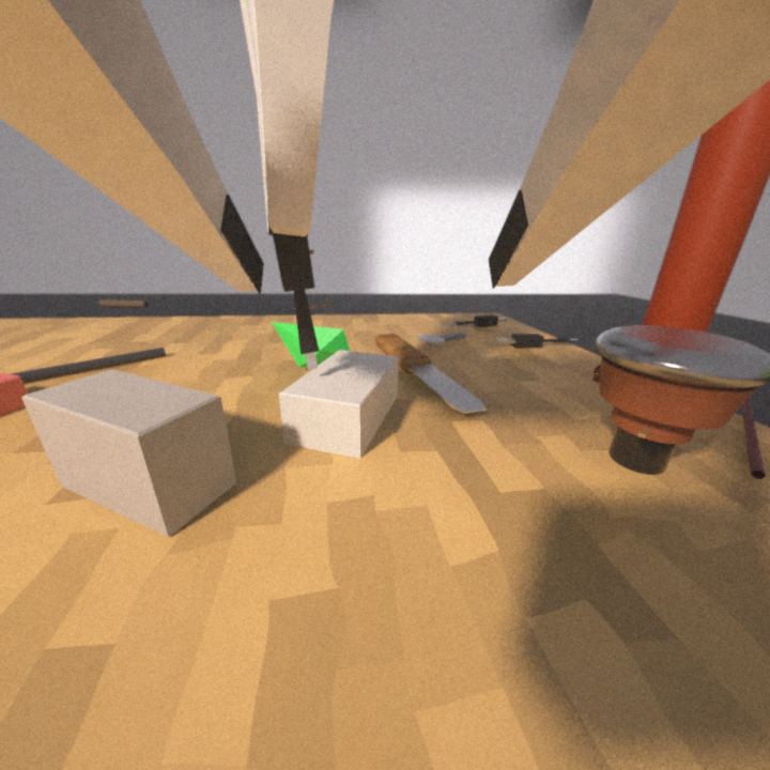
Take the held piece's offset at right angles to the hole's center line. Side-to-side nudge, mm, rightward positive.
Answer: 17.7 mm
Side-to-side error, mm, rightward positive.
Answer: -17.7 mm
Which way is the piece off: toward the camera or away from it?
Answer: Toward the camera, 5.6 mm.
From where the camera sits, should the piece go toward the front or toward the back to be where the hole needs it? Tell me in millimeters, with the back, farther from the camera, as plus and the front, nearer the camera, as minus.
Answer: +5.6 mm
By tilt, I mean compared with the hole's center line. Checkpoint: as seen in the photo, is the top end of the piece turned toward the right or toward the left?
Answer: left
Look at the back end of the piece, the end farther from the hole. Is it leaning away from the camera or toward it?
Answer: Toward it
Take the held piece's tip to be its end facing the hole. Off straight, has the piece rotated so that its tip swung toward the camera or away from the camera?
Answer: Away from the camera
